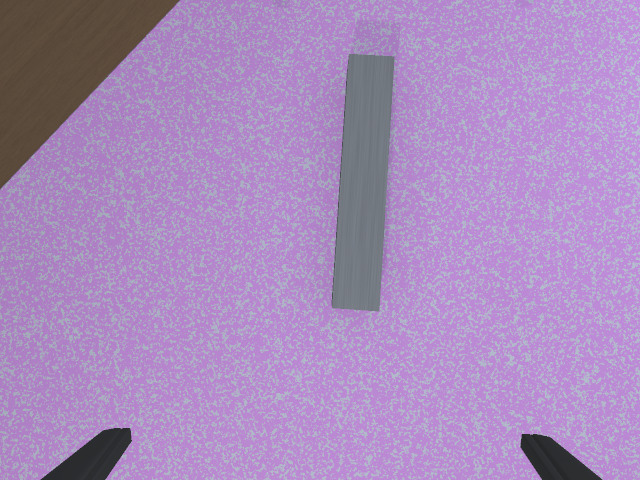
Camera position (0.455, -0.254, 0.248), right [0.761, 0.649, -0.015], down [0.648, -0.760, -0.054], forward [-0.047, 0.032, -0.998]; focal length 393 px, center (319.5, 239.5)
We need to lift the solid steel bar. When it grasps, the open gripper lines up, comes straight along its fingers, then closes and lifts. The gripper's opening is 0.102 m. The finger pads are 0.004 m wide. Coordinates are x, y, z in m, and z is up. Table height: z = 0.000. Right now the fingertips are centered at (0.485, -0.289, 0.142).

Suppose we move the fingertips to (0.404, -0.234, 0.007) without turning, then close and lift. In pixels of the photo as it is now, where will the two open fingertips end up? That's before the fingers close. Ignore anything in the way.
(201, 182) and (365, 183)

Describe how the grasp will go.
A finger hits the solid steel bar on the way in.

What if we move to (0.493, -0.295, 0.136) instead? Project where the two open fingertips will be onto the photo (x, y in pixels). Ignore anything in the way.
(148, 460) and (518, 466)

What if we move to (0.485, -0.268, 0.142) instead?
(183, 373) and (569, 378)

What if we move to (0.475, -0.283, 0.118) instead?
(158, 368) and (471, 372)
